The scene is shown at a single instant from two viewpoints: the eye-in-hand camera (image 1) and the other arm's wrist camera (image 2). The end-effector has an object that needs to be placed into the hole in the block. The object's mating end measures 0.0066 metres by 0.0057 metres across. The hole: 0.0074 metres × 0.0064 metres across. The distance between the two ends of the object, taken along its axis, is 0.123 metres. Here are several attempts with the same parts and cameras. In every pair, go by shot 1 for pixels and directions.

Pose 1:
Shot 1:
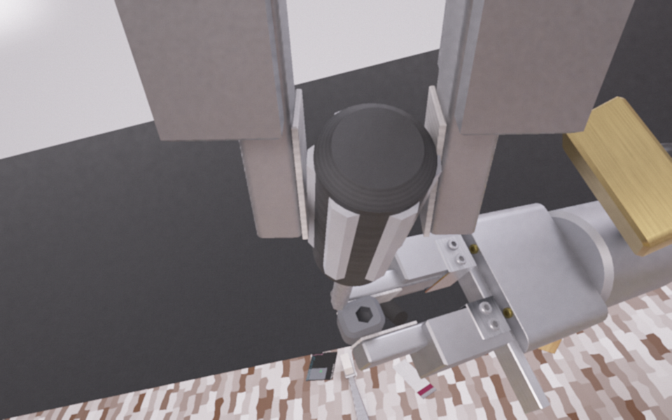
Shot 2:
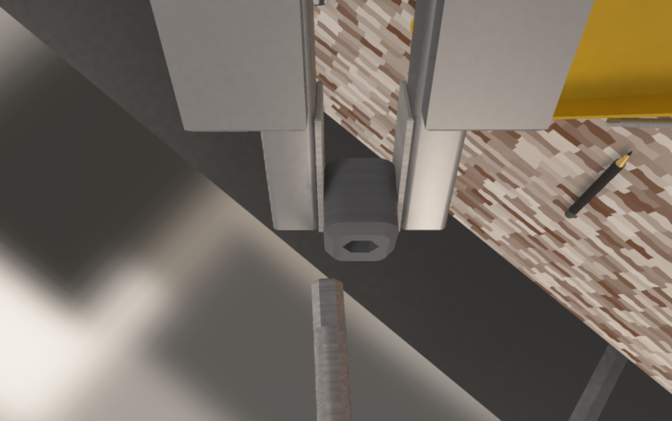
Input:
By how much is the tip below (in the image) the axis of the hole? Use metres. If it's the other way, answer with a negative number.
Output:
-0.0035
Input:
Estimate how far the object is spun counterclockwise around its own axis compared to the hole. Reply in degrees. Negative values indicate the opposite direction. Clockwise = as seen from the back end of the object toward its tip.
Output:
0
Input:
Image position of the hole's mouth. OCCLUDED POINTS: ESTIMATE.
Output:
(364, 314)
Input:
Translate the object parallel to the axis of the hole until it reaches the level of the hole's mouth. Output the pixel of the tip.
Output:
(338, 305)

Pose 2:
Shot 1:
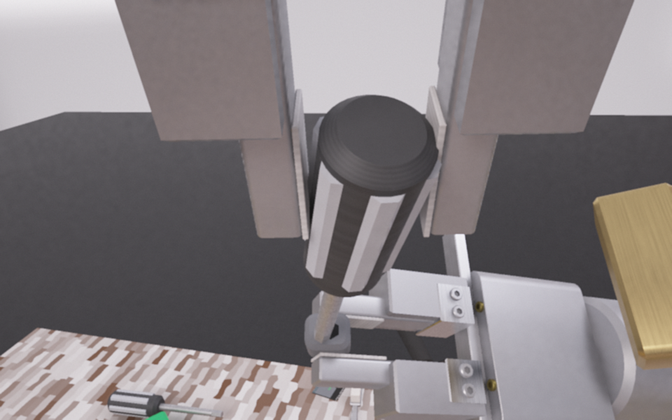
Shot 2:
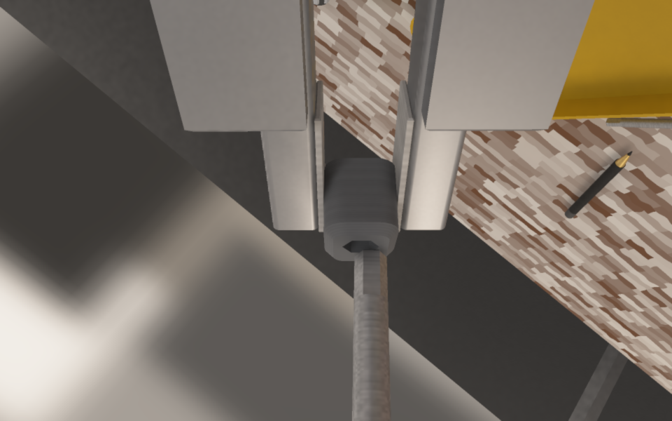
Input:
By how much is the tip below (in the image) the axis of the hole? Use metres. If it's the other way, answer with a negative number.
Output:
0.0022
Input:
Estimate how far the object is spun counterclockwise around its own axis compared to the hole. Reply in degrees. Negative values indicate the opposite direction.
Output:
0
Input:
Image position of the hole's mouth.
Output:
(330, 330)
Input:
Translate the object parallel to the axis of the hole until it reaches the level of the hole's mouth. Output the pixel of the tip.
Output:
(321, 335)

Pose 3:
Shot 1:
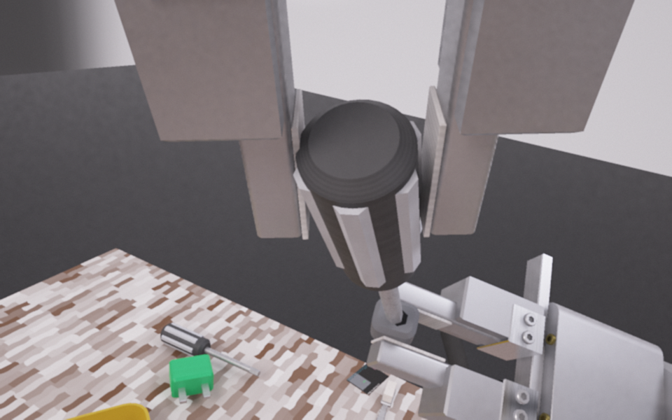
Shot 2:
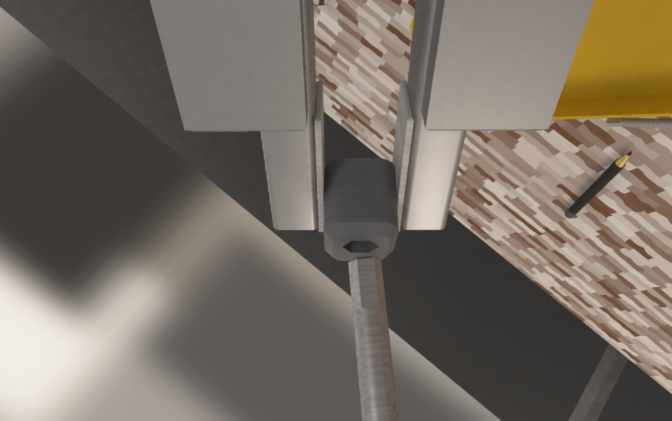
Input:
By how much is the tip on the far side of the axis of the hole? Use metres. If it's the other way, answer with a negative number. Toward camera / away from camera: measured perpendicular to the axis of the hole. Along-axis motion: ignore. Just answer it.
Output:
-0.0009
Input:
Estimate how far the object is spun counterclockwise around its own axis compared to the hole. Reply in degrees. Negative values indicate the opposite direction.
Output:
1
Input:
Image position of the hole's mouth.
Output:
(399, 317)
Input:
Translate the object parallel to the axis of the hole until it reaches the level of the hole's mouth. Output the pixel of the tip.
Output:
(394, 318)

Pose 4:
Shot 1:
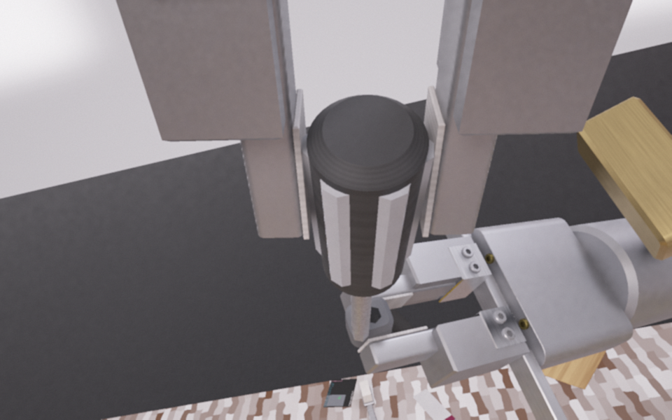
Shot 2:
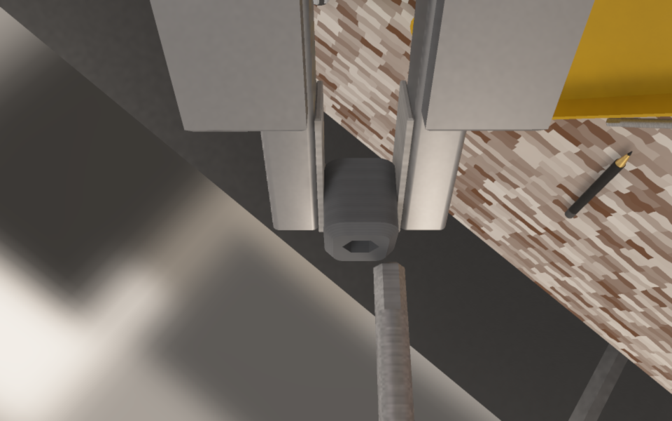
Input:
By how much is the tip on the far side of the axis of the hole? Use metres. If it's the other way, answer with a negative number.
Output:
-0.0087
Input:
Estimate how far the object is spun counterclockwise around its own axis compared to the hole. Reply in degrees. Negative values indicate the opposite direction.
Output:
0
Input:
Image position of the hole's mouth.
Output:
(372, 314)
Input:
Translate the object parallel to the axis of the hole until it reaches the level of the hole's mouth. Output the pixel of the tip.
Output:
(360, 335)
